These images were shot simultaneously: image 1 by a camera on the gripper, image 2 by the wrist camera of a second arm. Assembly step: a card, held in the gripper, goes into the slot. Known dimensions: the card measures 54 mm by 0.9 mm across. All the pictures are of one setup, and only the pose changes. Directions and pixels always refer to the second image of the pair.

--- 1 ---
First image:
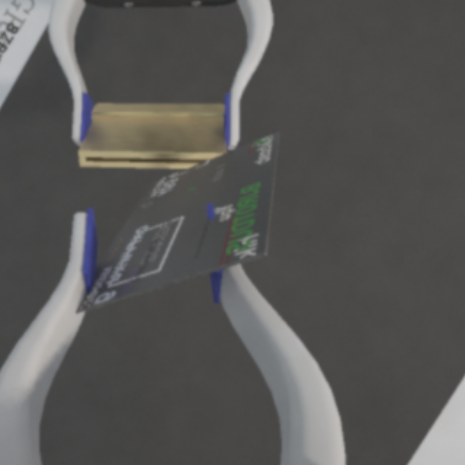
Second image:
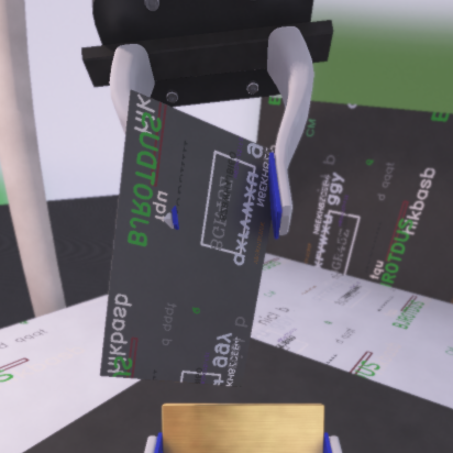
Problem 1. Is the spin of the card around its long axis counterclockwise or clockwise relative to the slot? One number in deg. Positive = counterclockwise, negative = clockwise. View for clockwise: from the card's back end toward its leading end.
28

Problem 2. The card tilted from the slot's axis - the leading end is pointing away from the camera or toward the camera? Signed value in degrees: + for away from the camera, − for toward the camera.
9
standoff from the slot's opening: 9 mm

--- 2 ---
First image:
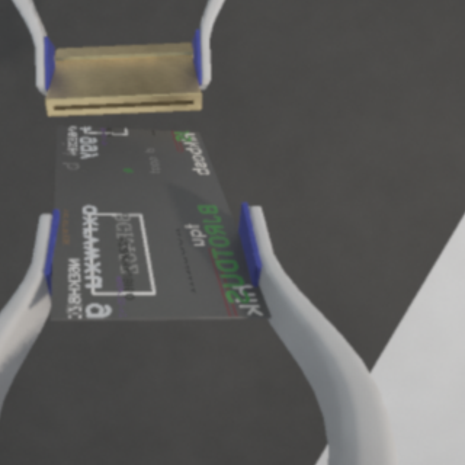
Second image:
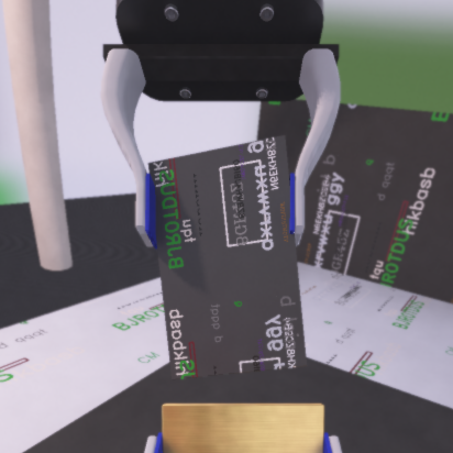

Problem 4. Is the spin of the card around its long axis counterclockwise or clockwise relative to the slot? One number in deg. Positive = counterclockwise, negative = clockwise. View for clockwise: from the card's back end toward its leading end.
-9

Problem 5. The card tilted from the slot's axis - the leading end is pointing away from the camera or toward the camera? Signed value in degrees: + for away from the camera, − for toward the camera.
0
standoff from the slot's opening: 12 mm

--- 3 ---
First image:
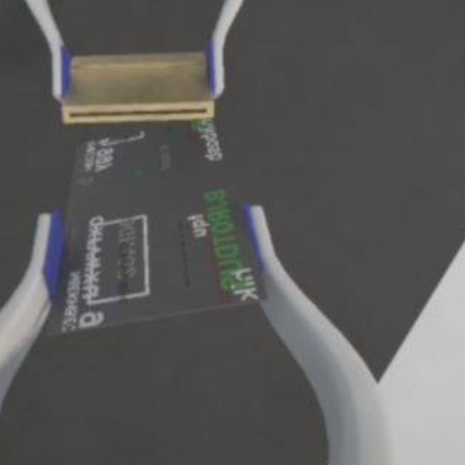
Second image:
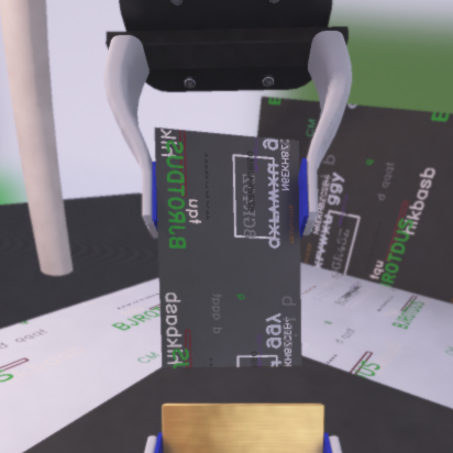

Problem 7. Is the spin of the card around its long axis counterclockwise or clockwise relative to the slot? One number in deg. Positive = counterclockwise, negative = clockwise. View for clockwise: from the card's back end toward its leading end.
11

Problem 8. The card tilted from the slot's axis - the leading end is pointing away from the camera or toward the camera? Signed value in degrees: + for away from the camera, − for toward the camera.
0
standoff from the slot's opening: 14 mm
